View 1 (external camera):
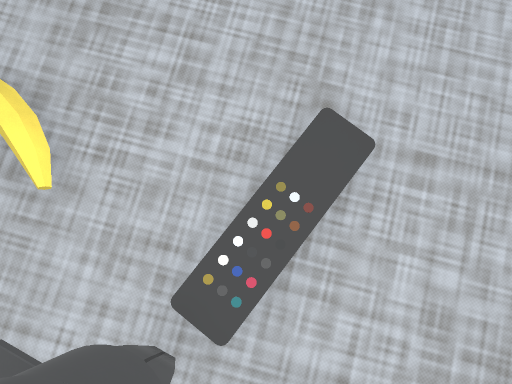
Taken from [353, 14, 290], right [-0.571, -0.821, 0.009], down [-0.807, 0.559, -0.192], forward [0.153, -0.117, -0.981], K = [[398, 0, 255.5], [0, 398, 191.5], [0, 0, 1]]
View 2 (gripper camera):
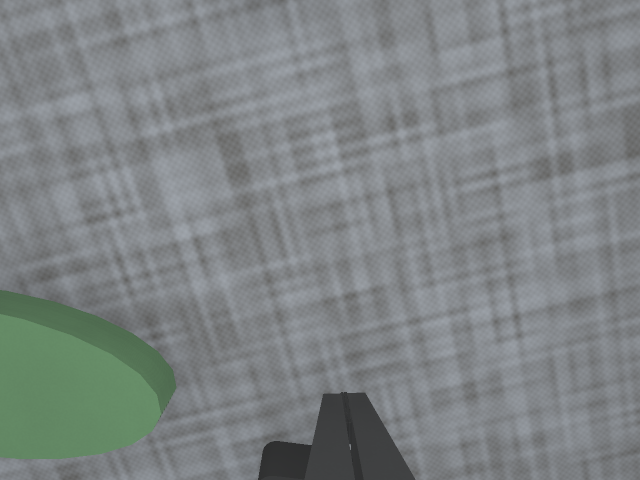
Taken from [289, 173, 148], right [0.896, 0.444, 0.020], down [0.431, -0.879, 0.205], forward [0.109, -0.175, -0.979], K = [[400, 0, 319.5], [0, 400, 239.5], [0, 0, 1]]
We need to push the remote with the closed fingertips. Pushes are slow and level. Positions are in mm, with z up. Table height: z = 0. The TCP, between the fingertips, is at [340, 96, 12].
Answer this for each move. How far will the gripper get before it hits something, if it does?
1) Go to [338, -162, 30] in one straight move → About 25 mm
